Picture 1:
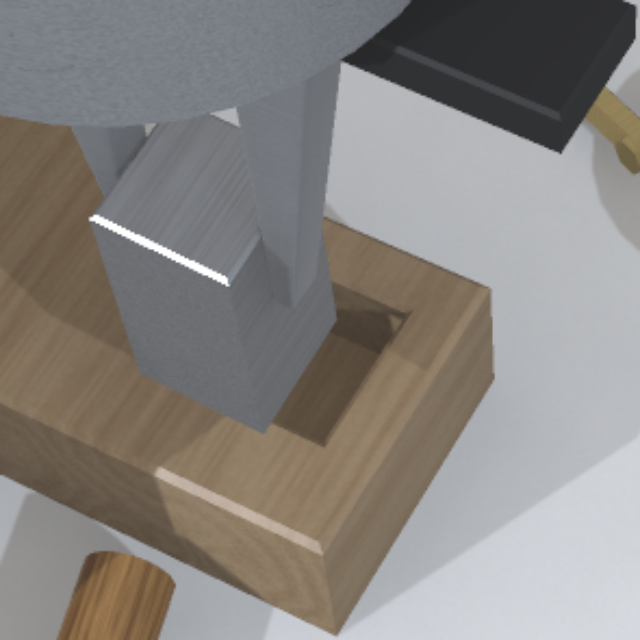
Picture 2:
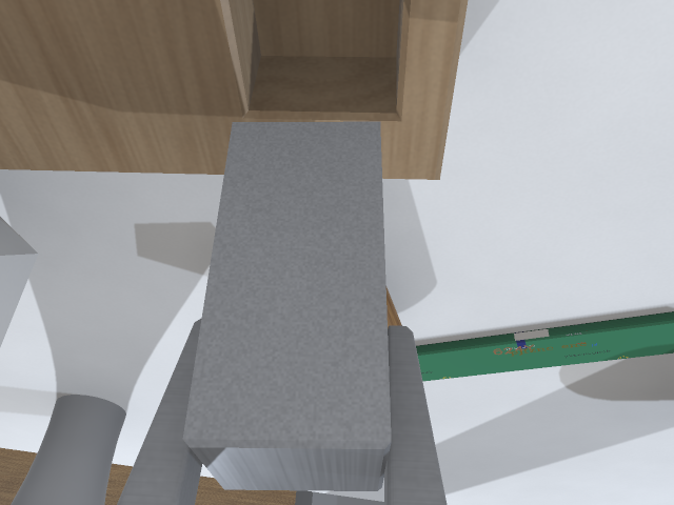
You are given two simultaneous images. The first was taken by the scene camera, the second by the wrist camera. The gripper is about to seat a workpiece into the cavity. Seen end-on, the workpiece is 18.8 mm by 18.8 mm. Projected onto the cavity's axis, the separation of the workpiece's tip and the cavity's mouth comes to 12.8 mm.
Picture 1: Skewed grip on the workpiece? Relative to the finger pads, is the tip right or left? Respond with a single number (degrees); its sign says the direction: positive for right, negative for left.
-2

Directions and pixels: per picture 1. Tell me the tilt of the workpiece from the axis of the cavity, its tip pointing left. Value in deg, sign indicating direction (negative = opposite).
-1

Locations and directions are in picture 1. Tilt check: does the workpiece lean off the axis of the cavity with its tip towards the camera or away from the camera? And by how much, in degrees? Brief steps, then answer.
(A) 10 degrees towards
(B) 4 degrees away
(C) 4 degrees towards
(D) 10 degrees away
If it were straight, the workpiece would be seen about 32° from end-on
It's seen about 28° from end-on
Its back end leans 32 - 28 = 4° towards the camera, so its tip points away from the camera
=> B

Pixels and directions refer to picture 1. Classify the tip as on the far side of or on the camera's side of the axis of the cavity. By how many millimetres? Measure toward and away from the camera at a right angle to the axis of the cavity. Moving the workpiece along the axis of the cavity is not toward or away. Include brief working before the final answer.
Picture 1: tip at [239, 348], cavity at [291, 341]
Picture 2: tip at [310, 168], cavity at [317, 49]
Let g be the gap along the axis, d the offset away from picture 1's camera, and s the offset to the right in picture 1
s ≈ -7.0 mm
In picture 1 it looks 0.2 mm out along the axis: 0.54 g + 0.84 d + 0.02 s = 0.2
In picture 2 it looks 15.8 mm out along the axis: 0.56 g - 0.54 d - 0.63 s = 15.8
Solving: g = 12.8 mm, d = -7.8 mm
=> Camera's side, 7.8 mm
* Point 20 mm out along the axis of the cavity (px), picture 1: [277, 260]
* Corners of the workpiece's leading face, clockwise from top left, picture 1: [216, 268], [331, 323], [262, 430], [146, 373]
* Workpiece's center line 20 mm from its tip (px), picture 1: [221, 275]
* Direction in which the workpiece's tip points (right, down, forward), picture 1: [0.02, 0.46, 0.89]
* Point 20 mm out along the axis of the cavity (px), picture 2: [304, 147]
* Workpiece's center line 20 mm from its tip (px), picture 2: [304, 291]
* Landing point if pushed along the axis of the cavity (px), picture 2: [317, 109]
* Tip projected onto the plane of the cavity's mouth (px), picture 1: [249, 398]

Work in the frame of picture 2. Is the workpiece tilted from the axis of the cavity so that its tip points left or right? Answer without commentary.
Left

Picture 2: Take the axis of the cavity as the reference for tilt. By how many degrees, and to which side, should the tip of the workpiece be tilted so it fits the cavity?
3° to the right

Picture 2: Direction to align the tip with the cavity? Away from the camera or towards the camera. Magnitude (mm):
Towards, 10.4 mm
